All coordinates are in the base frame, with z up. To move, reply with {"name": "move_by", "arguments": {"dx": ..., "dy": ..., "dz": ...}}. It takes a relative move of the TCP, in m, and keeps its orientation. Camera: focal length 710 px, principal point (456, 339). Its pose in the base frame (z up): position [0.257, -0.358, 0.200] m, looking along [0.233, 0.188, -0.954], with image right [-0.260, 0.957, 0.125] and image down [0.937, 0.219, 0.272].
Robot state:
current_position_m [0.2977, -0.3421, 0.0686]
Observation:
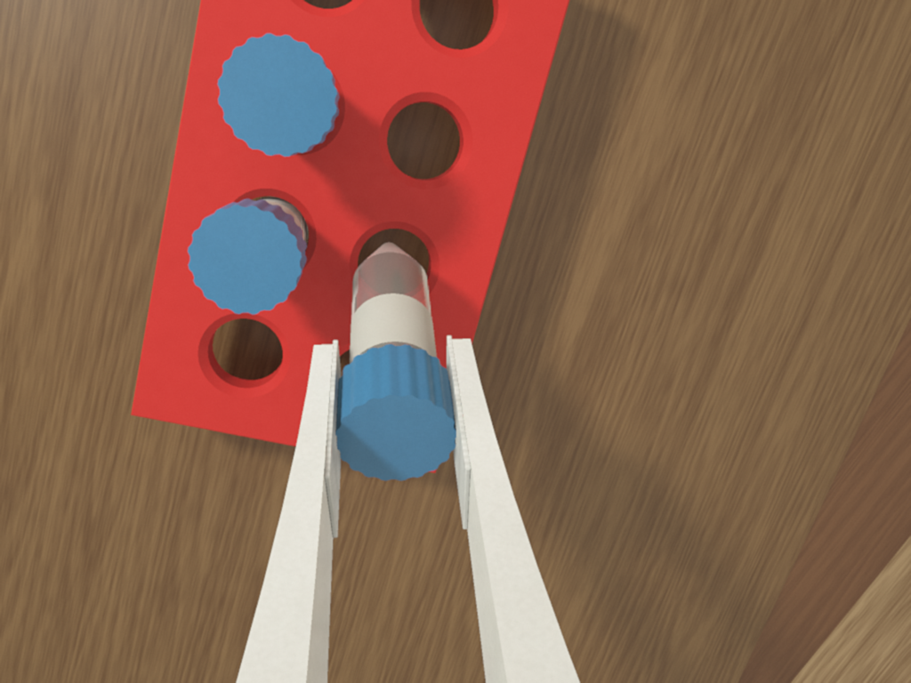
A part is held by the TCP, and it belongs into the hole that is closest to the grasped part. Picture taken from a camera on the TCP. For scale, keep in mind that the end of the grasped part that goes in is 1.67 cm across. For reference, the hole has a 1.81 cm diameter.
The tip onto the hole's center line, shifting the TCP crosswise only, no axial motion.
{"name": "move_by", "arguments": {"dx": 0.0037, "dy": 0.0024, "dz": 0.0000}}
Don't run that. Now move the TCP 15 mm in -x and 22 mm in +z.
{"name": "move_by", "arguments": {"dx": -0.0150, "dy": 0.0000, "dz": 0.0220}}
